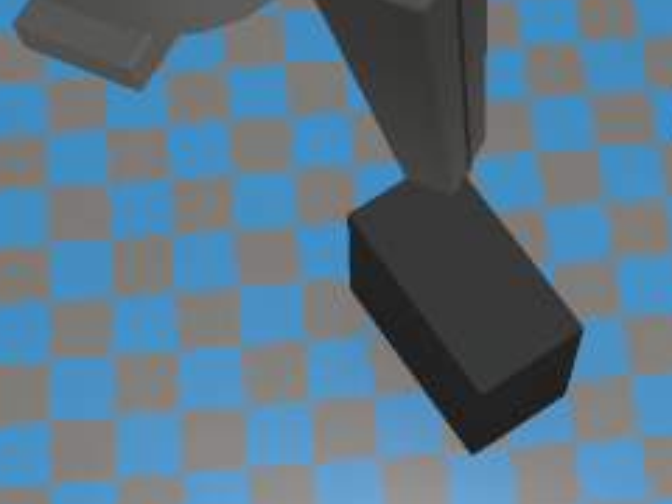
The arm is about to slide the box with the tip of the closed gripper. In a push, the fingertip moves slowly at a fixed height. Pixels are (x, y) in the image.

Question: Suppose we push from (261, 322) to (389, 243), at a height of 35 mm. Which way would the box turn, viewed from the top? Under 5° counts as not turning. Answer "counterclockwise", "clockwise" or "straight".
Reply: clockwise
